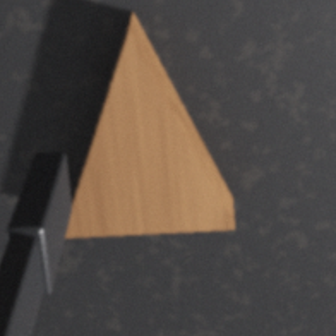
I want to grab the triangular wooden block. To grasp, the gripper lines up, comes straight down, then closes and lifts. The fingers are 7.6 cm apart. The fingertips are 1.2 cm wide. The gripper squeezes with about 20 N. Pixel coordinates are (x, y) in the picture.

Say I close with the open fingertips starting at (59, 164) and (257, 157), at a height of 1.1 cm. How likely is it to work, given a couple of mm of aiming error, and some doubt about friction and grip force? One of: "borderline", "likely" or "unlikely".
likely
